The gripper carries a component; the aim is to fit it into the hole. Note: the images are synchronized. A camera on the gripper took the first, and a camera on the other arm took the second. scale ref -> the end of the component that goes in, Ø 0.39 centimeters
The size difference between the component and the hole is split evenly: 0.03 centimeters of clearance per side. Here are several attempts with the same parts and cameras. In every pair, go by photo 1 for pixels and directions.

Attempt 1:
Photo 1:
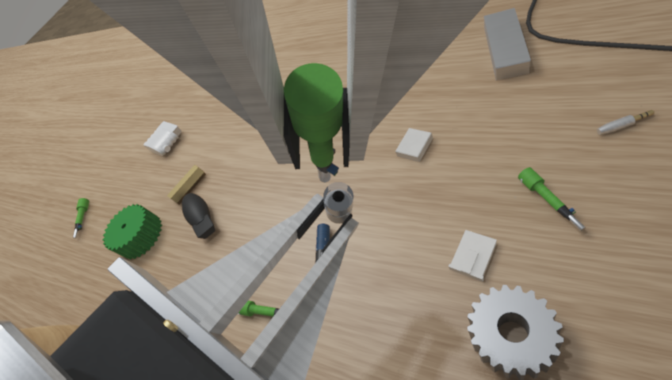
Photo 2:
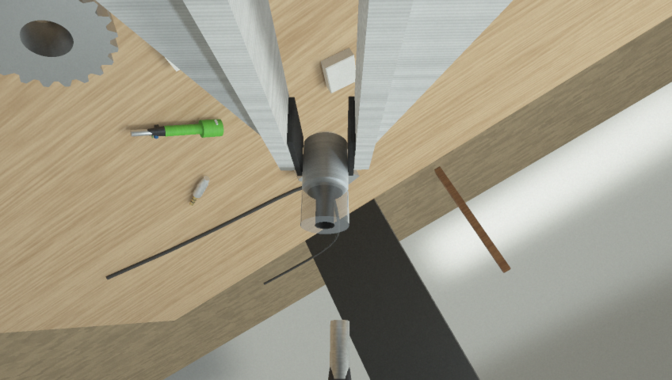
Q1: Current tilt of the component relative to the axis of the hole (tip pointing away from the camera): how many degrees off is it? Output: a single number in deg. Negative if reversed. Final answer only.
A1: 1
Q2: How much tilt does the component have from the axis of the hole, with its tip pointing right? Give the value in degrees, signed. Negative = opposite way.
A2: 0
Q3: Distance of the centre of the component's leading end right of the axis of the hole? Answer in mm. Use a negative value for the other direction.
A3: -4.1

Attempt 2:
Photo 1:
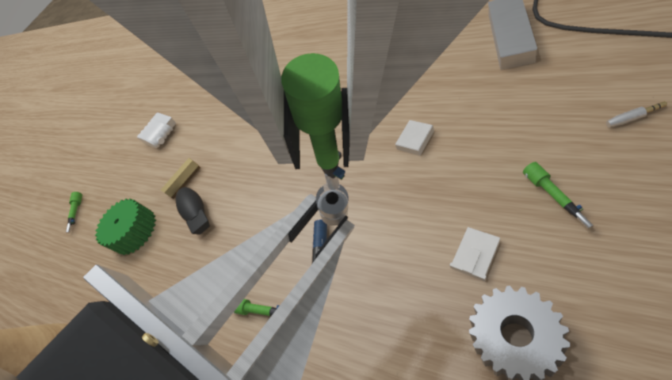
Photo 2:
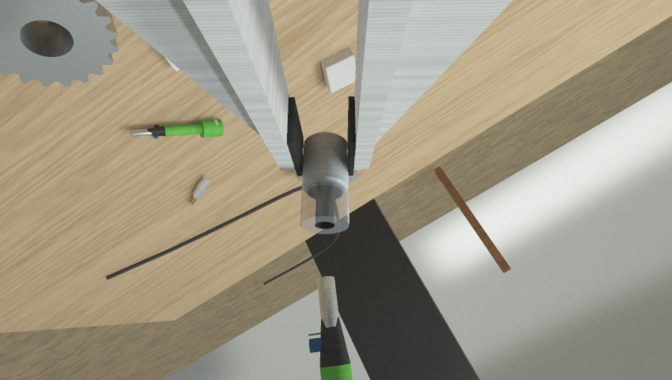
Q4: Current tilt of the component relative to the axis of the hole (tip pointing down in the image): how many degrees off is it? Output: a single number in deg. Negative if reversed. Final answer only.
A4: 7
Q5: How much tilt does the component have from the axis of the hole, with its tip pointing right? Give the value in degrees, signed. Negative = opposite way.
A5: 3
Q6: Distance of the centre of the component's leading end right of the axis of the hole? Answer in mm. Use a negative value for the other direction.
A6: 0.7

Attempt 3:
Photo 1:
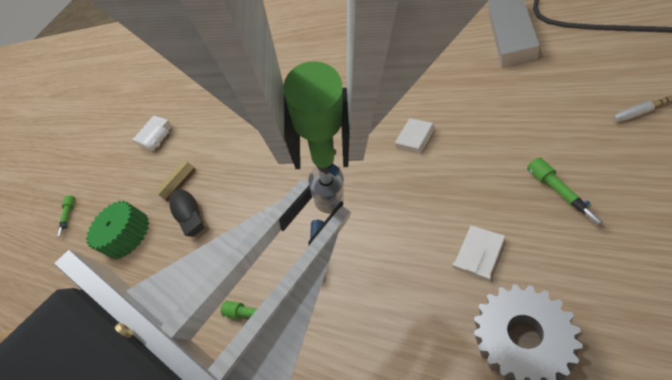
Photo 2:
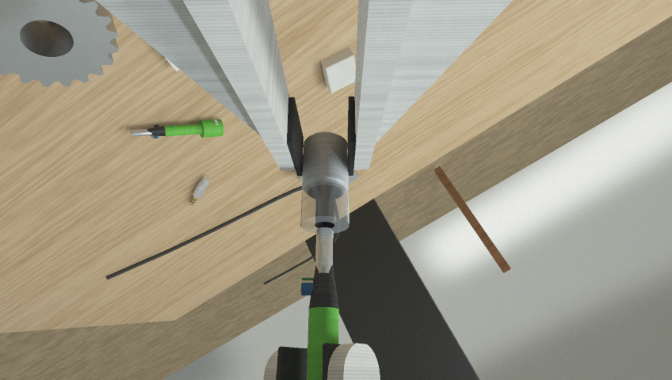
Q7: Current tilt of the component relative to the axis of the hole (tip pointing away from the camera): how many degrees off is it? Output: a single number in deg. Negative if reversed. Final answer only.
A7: 0
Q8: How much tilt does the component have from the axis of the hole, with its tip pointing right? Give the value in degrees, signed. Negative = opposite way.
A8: 0
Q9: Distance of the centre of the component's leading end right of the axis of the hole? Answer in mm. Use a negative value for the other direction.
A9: 0.0
